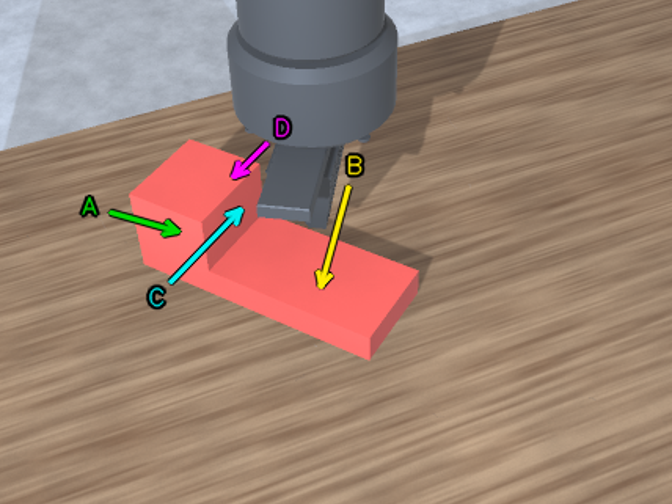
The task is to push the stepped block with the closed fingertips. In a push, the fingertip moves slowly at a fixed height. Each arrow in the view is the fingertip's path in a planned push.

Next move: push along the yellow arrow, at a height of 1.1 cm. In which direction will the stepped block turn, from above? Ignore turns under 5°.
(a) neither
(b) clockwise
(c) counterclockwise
b

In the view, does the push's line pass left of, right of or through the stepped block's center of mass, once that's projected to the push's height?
Right of it

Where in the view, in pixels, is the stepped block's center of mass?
[245, 241]
